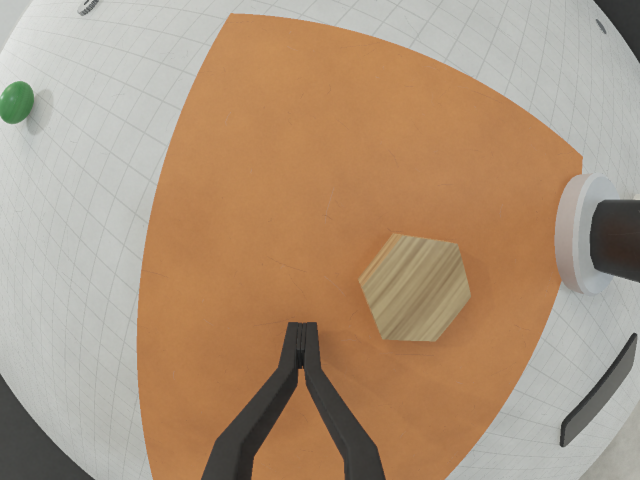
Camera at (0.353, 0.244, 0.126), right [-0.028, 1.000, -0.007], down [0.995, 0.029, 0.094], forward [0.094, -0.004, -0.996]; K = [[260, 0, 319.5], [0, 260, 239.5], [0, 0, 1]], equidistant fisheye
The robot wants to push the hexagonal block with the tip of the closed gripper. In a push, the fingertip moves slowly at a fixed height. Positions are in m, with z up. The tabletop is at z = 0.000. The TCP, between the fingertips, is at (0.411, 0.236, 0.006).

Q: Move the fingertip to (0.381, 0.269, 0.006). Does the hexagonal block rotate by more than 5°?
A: Yes

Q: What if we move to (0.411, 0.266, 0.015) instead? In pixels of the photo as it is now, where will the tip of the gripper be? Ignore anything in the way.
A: (364, 341)
